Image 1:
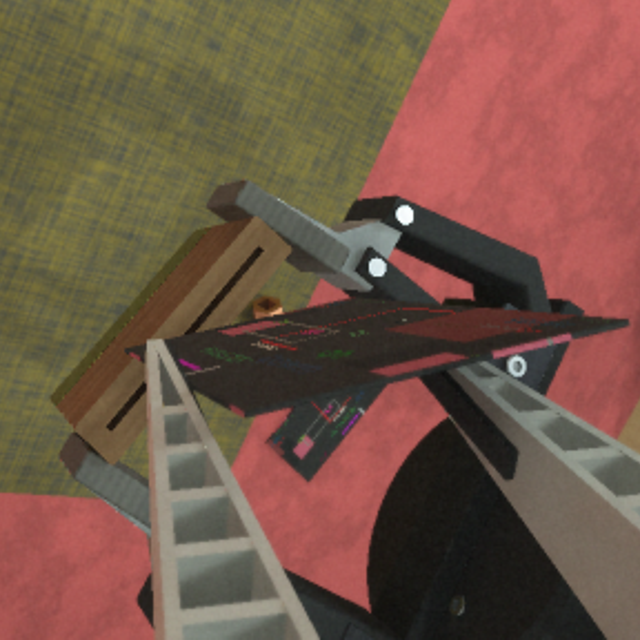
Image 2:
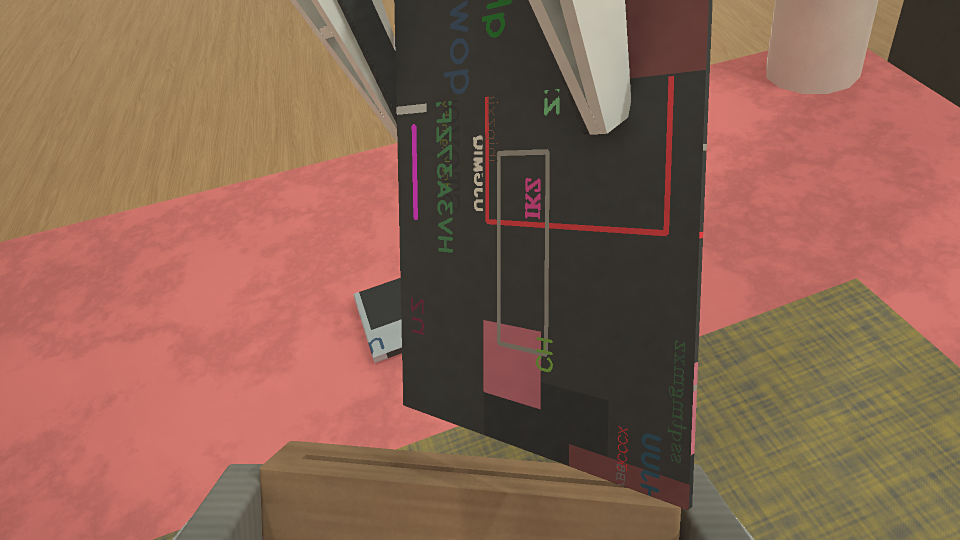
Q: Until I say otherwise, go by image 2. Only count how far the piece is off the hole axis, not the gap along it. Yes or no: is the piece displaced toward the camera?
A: Yes

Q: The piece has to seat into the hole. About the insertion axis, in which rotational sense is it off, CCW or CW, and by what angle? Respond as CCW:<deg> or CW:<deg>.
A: CW:35

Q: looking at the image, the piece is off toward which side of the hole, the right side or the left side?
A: the right side

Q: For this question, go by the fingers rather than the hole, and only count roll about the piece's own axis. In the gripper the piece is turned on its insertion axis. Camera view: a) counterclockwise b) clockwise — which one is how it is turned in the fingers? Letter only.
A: a

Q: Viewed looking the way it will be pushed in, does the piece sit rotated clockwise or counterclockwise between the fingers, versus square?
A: counterclockwise

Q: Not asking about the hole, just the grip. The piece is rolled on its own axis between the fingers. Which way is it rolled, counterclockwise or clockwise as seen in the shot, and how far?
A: Counterclockwise, 8°
